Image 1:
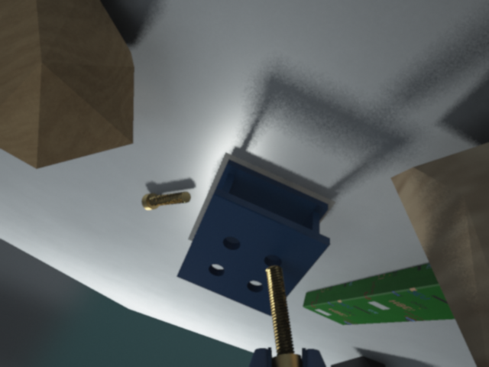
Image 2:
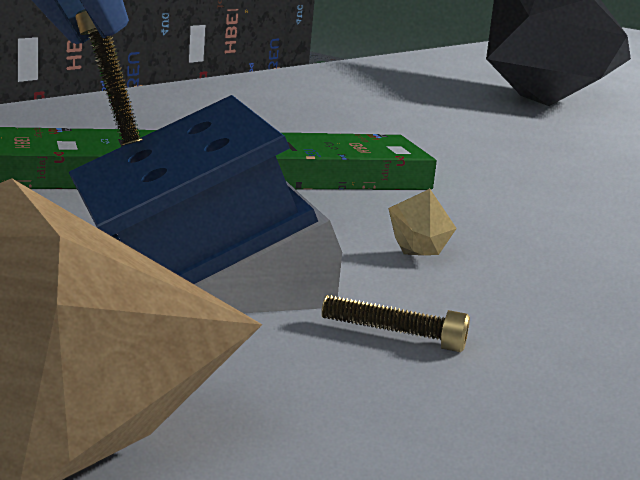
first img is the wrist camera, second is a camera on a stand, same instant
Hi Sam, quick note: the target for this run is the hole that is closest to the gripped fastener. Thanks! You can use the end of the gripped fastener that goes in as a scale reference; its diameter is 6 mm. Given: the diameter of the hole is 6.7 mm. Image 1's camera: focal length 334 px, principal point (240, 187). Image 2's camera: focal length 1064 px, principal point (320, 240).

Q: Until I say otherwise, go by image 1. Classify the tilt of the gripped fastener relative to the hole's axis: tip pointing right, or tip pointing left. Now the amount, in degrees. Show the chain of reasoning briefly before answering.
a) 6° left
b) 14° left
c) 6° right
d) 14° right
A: Tip at (274, 268)
30 mm back along its center line: (286, 358)
If it were straight, that would be at (263, 345)
The difference has a component of 25.1 px right
At about 3.38 px/mm, that's 25.1 / 3.38 = 7.4 mm
Its tail end leans asin(7.4 / 30) = 14° that way, so its tip points left
So: b

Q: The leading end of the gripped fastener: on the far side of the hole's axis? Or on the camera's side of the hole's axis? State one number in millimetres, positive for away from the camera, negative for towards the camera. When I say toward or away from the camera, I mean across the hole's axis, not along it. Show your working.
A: Image 1: tip at (274, 268), hole at (272, 261)
Image 2: tip at (132, 143), hole at (140, 156)
Let g be the gap along the axis, d the offset away from image 1's camera, and s the offset to the right in image 1
s ≈ 0.8 mm
In image 1 it looks 2.6 mm out along the axis: 0.72 g + 0.69 d = 2.6
In image 2 it looks -0.5 mm across the axis (right is positive): 0.91 d - 0.4 s = -0.5
Solving: g = 3.8 mm, d = -0.2 mm
So: -0.2

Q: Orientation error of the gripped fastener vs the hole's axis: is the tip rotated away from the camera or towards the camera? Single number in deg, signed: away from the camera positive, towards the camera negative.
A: -16

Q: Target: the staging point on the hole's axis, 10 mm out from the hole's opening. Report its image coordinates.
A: (269, 282)

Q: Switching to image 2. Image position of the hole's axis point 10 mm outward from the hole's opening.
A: (123, 121)

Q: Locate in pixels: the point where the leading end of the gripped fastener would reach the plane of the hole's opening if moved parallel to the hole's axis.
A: (138, 156)

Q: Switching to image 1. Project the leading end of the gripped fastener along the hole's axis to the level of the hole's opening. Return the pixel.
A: (275, 261)
